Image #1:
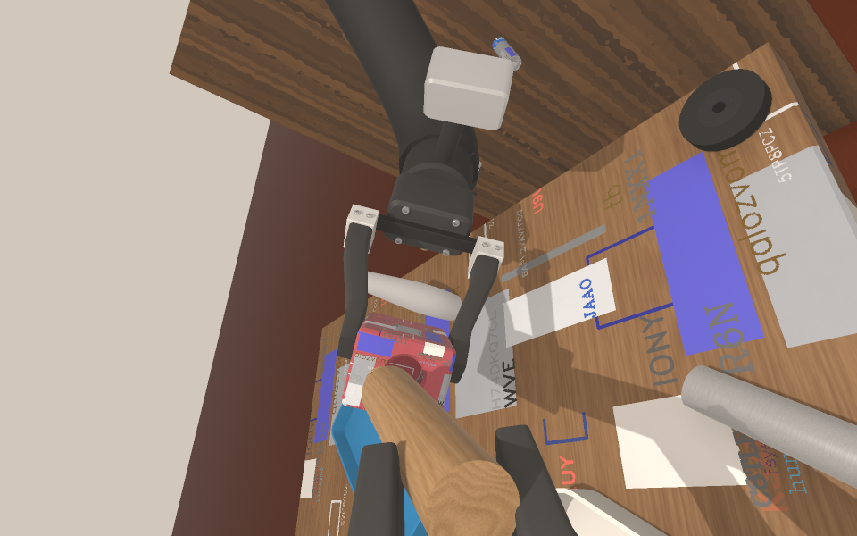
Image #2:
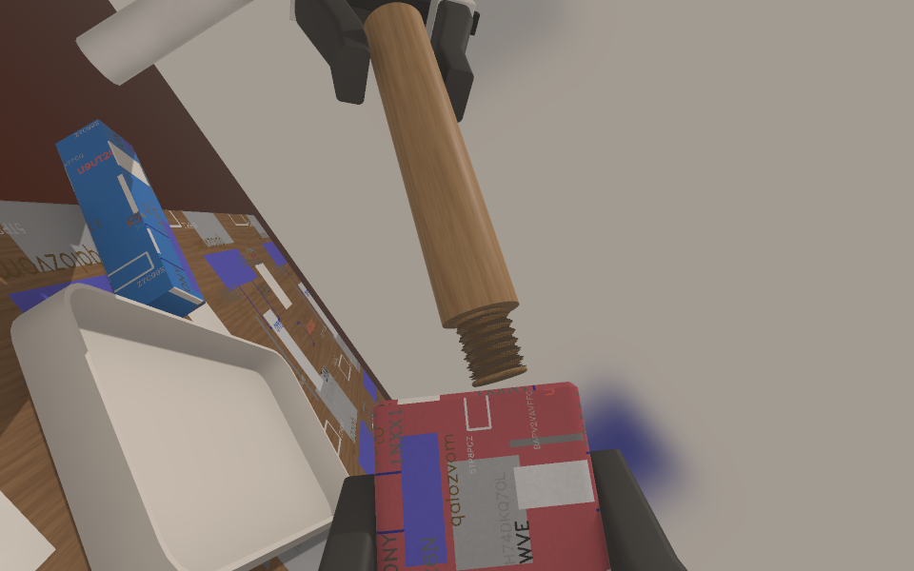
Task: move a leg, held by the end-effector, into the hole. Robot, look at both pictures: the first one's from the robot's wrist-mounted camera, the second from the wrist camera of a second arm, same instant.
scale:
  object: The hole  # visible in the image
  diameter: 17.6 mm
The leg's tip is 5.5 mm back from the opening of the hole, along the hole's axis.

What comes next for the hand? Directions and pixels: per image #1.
Swing the leg's back end 11 degrees left and 3 degrees toward the bottom of the picture, pivoting on its leading end. Shift the leg 0.0100 m right and 0.0018 m toward the top of the picture. Then push it straight in.
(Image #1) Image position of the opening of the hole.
[404, 376]
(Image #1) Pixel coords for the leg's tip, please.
[381, 383]
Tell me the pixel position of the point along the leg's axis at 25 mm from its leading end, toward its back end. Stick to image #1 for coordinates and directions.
[391, 397]
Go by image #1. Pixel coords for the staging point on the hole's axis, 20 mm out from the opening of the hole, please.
[404, 388]
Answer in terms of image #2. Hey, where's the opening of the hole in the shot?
[467, 401]
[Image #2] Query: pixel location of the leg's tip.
[500, 379]
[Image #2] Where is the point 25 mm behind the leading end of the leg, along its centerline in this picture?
[473, 292]
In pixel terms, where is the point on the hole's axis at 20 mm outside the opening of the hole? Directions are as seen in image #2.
[459, 326]
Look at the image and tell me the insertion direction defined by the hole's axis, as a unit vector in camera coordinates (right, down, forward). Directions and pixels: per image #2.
[0.10, 0.93, -0.36]
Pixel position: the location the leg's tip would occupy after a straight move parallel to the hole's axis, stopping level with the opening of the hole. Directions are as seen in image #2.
[502, 400]
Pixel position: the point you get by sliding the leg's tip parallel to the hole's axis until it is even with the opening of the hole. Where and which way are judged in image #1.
[382, 380]
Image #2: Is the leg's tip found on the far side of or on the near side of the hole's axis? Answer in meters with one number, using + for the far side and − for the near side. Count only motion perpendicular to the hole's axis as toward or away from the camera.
0.0043
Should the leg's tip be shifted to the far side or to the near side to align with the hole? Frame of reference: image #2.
near side
